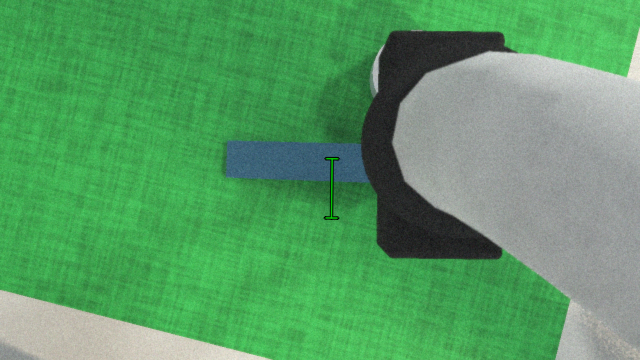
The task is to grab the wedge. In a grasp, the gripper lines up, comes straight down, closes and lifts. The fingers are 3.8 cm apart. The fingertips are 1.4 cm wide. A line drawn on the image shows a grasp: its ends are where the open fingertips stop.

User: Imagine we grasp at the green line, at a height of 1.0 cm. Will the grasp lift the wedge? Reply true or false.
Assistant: false
